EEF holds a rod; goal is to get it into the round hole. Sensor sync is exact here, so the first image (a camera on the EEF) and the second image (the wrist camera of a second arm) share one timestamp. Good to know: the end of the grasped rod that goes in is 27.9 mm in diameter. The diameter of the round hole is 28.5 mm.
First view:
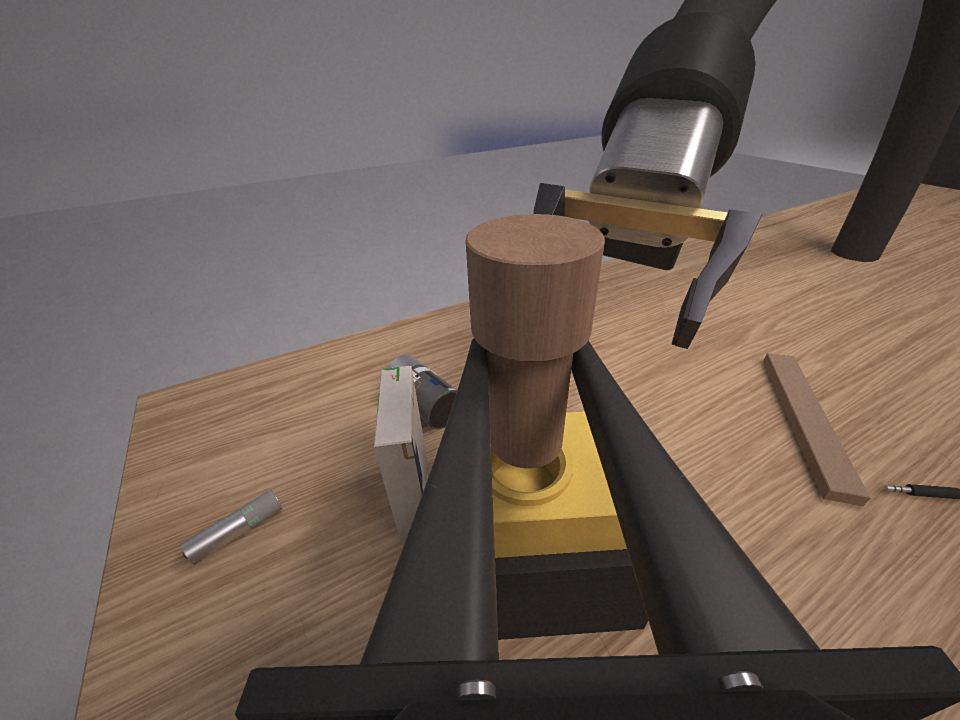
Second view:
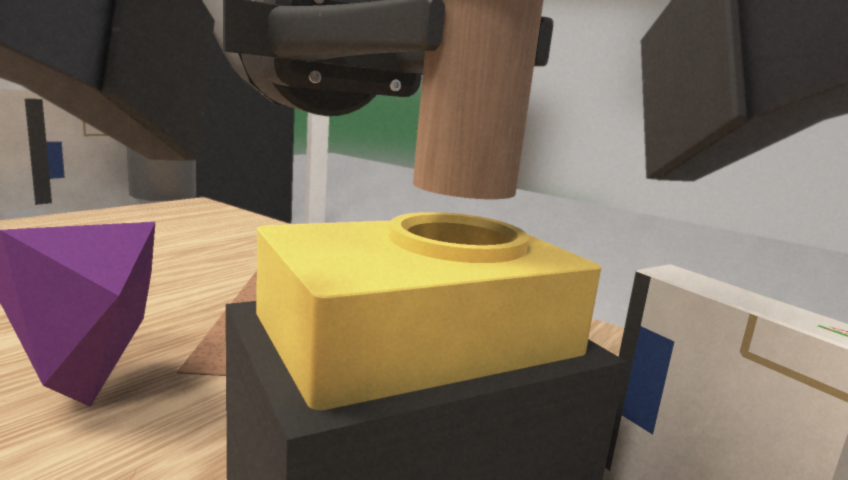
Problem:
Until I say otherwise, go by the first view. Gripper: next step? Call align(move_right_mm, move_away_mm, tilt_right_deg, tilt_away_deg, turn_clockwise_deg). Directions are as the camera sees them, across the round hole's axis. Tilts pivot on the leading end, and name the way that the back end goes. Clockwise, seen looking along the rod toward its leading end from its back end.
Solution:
align(0.0, -0.2, 0, 0, 0)
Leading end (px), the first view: (526, 439)
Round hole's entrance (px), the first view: (525, 459)
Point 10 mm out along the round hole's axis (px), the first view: (526, 442)
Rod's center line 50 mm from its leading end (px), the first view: (530, 330)
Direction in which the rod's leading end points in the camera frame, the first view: [0.03, 0.80, 0.60]
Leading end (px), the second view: (464, 188)
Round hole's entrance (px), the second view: (459, 228)
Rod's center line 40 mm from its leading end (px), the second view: (482, 32)
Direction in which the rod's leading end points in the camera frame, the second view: [-0.10, 0.96, 0.26]
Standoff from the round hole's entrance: 11.3 mm
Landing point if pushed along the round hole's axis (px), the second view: (459, 228)
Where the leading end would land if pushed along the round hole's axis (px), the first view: (525, 458)

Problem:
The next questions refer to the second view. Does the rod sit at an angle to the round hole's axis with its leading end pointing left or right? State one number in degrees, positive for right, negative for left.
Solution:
0
